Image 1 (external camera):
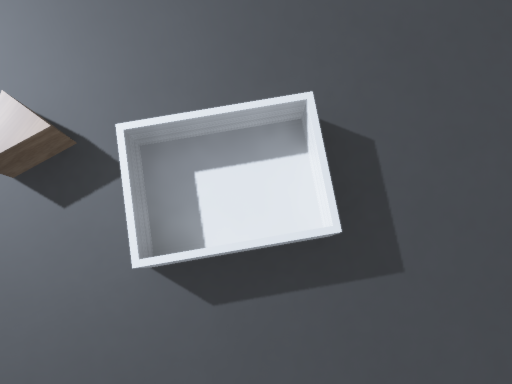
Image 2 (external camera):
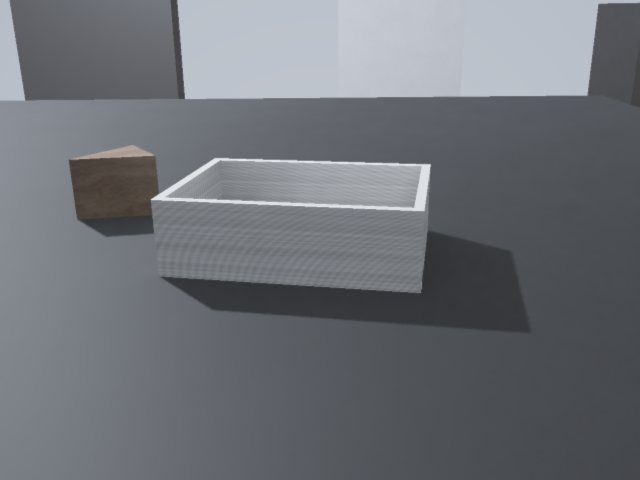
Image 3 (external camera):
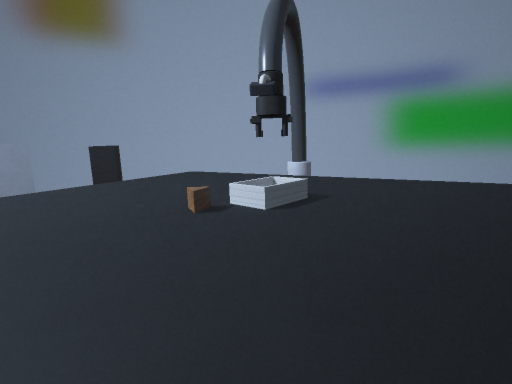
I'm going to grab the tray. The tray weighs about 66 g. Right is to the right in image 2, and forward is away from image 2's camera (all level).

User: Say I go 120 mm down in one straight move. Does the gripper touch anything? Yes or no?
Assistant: Yes
